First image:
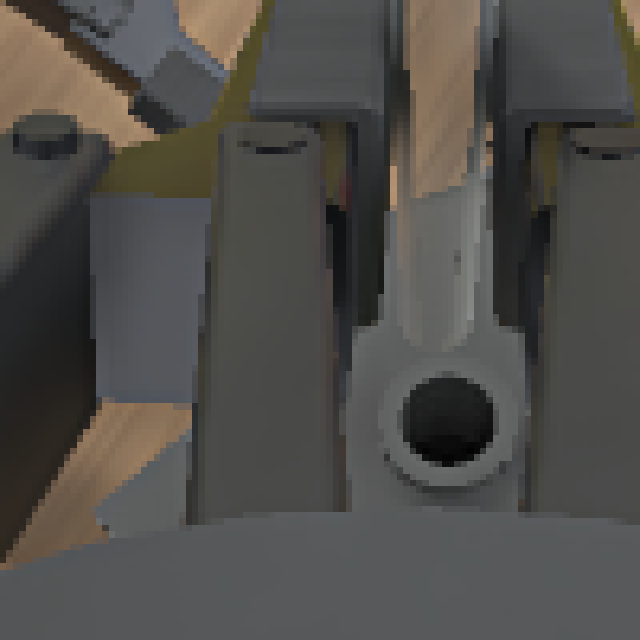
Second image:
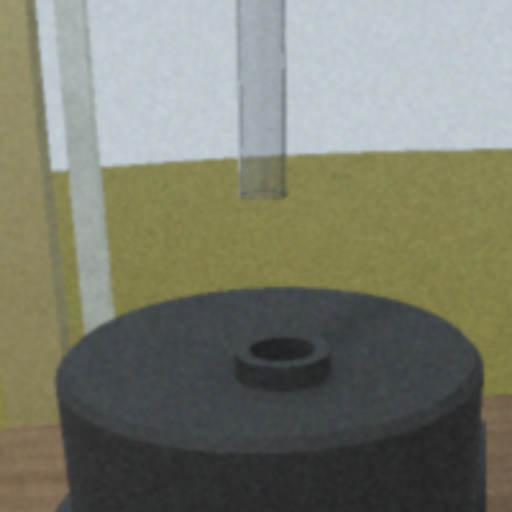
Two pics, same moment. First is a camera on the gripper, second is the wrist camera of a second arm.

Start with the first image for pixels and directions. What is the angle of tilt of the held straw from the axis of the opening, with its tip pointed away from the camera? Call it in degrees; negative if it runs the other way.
2
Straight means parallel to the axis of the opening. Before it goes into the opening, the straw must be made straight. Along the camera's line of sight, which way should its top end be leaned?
Away from the camera
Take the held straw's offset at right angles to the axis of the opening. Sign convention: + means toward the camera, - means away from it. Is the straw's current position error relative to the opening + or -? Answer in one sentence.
The error is -.
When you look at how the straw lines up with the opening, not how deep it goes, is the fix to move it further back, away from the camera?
No
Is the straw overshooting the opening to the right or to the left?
left
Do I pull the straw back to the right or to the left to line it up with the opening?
right
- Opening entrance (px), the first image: (448, 420)
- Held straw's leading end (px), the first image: (436, 317)
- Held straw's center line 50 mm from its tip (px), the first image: (439, 169)
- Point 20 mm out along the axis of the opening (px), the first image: (450, 376)
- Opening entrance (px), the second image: (282, 349)
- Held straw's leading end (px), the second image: (263, 195)
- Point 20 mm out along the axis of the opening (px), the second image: (278, 245)
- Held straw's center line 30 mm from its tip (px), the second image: (260, 22)
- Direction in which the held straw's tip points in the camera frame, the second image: [0.03, 0.90, 0.44]
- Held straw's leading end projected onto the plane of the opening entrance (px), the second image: (269, 356)
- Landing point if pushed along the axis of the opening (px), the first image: (434, 390)
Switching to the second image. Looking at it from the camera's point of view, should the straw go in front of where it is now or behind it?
behind
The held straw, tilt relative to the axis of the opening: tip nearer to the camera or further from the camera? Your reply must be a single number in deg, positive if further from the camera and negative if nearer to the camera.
-1
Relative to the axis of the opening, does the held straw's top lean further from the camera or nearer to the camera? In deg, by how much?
Further, 1 deg
